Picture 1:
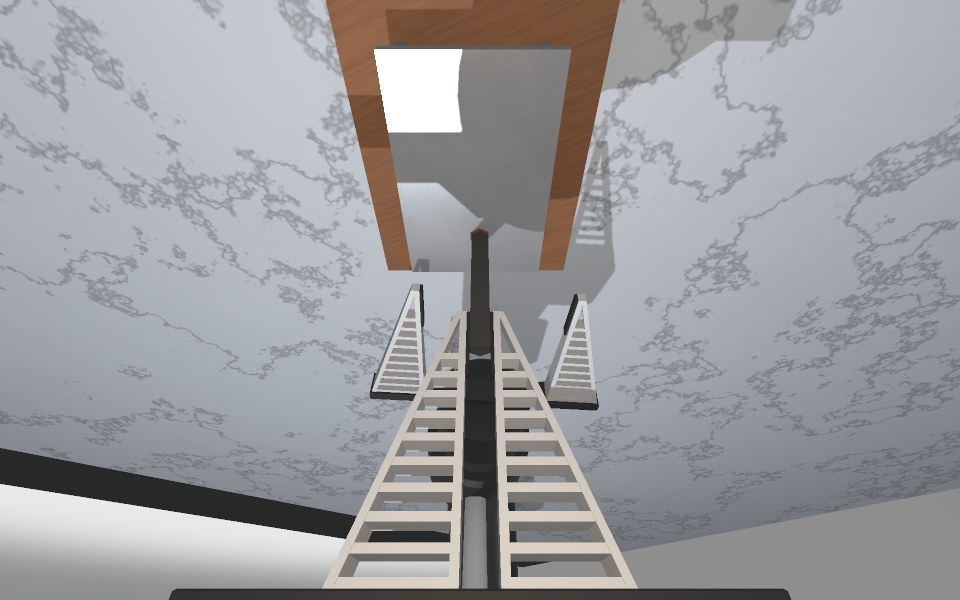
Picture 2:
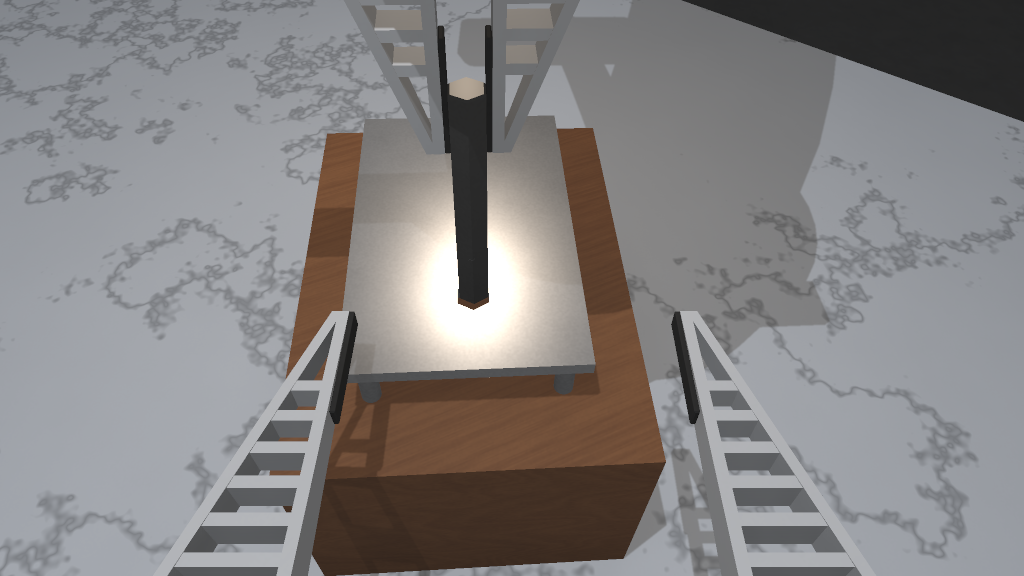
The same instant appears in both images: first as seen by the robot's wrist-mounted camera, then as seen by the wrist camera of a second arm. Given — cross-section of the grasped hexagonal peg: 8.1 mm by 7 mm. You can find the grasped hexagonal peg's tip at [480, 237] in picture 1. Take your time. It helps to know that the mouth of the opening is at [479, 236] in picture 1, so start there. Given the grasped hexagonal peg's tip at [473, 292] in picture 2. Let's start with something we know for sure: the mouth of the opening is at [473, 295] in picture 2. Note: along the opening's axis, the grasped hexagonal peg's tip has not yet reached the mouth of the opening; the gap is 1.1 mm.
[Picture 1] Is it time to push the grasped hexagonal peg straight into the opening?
Yes. It's lined up and straight, so guide it straight in.
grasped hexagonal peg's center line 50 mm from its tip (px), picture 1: [480, 329]
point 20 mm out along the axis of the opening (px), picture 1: [479, 268]
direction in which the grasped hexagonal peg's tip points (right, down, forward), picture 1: [0.00, -0.75, 0.66]
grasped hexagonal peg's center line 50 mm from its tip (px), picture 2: [468, 127]
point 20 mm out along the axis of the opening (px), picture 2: [471, 240]
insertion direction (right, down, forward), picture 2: [-0.02, 0.63, 0.77]
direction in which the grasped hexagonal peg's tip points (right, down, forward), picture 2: [-0.02, 0.63, 0.77]
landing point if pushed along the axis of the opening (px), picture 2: [473, 294]
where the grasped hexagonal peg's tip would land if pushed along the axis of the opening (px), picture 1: [480, 235]
